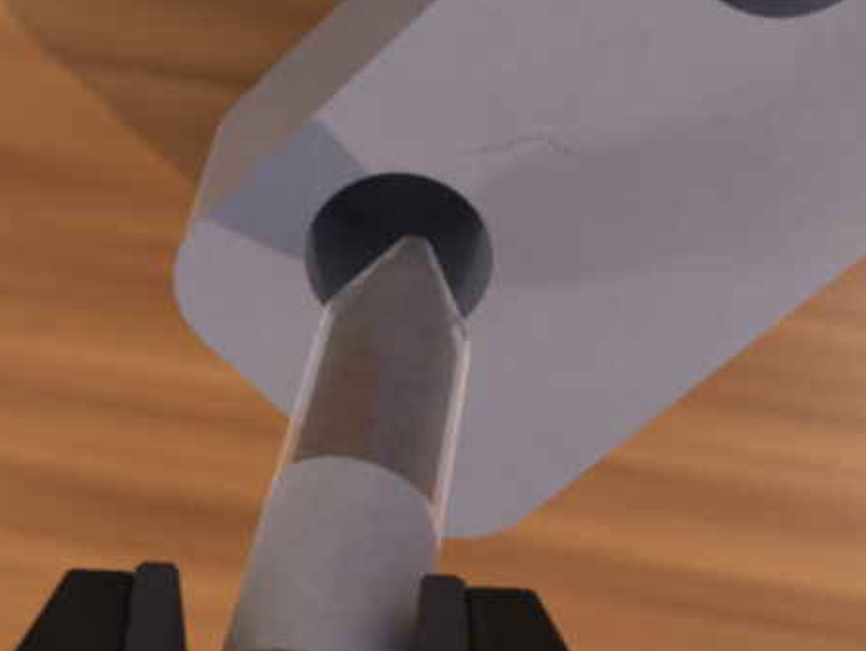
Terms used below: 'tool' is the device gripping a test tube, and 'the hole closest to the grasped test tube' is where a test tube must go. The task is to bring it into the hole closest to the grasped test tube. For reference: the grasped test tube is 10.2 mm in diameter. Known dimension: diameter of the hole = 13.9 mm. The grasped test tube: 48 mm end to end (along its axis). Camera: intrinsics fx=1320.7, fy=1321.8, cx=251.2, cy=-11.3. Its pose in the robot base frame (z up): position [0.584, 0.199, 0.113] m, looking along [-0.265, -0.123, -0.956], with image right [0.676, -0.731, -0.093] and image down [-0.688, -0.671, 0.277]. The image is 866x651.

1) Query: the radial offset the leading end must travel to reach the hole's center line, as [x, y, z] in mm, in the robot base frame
[-1.6, 0.1, 0.0]
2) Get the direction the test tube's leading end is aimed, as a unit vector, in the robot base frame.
[0.29, 0.05, -0.96]
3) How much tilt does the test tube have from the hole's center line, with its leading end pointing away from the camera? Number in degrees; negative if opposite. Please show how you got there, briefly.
Leading end at x=414, y=249
30 mm back along its center line: x=332, y=612
If it were straight, that would be at x=429, y=520
The difference has a component of 111.0 px away from the camera
At about 15.9 px/mm, that's 111.0 / 15.9 = 7.0 mm
Its rear end leans asin(7.0 / 30) = 13° that way, so its leading end points towards the camera
=> -13
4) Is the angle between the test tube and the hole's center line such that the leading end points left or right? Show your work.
Leading end at x=414, y=249
30 mm back along its center line: x=332, y=612
If it were straight, that would be at x=429, y=520
The difference has a component of 102.5 px left
At about 18.94 px/mm, that's 102.5 / 18.94 = 5.4 mm
Its rear end leans asin(5.4 / 30) = 10° that way, so its leading end points right
=> Right
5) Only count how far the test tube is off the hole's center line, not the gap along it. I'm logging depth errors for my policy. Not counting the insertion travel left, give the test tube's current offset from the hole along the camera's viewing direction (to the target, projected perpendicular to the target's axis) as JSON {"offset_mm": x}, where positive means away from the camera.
{"offset_mm": -1.0}
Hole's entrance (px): x=398, y=258
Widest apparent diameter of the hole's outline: 189 px
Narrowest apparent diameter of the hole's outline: 168 px
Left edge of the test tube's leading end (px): x=397, y=247
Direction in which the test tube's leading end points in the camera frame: [0.25, -0.50, 0.83]
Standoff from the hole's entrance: 0.5 mm
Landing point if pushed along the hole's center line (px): x=414, y=245
